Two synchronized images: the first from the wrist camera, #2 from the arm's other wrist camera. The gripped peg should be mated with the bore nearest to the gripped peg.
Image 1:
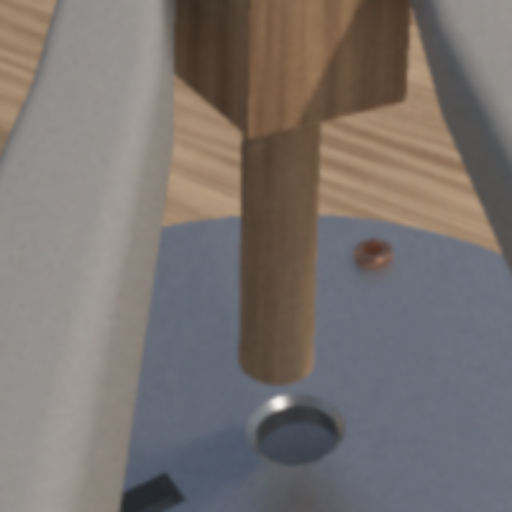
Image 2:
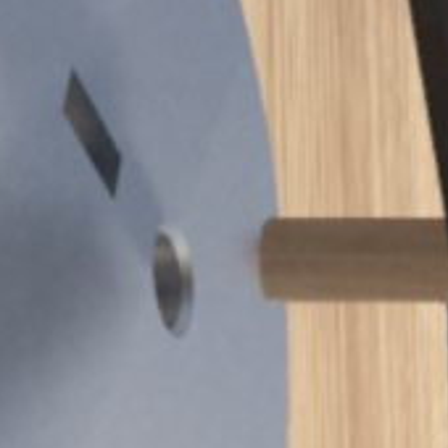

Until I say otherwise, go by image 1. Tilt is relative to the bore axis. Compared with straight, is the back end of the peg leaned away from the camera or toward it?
Away from the camera

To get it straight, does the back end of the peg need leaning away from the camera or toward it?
Toward the camera

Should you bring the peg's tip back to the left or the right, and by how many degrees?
The right, 8°

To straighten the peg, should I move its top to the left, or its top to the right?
Top to the left

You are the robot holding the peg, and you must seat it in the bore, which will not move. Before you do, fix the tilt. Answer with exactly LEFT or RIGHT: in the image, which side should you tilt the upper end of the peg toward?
LEFT

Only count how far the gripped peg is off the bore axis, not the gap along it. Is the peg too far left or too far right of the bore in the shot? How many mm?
Left, 1.0 mm
